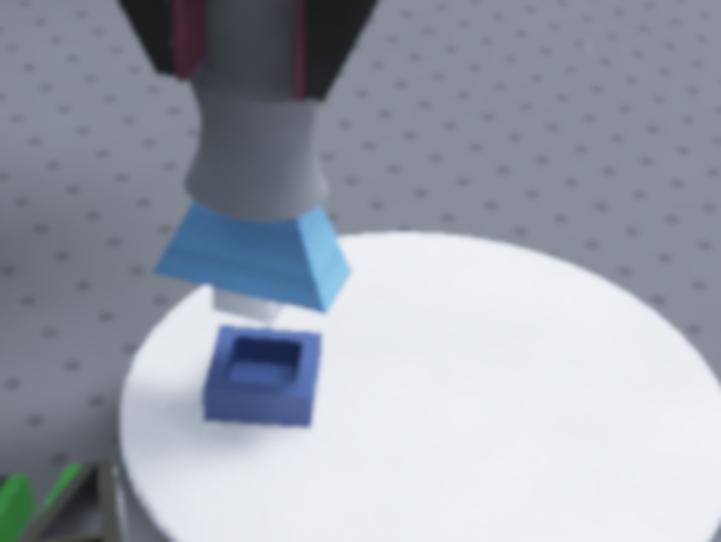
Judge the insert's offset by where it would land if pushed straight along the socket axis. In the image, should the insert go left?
No

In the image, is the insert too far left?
Yes

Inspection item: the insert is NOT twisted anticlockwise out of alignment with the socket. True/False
True

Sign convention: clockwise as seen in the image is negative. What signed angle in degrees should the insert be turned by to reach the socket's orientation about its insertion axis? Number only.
14
